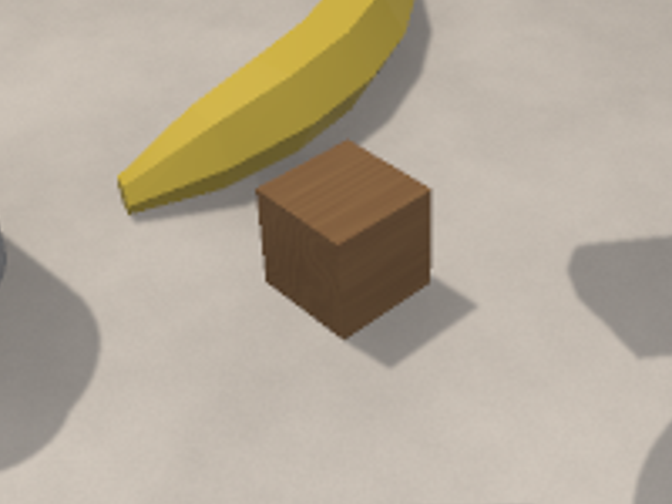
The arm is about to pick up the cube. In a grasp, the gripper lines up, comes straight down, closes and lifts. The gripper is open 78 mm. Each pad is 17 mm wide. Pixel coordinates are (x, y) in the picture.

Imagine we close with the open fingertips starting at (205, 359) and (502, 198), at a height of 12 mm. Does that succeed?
Yes
